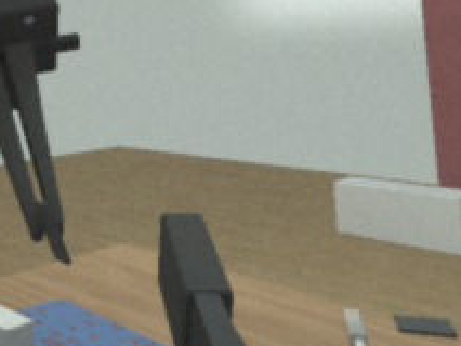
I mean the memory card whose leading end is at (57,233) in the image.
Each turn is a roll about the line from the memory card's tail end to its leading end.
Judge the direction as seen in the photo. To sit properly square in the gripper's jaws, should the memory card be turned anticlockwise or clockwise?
Clockwise
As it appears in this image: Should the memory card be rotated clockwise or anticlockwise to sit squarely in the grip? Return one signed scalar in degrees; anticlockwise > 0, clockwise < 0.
-11.2
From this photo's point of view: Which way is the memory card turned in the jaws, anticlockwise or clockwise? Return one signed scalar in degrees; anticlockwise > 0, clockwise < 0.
+11.2
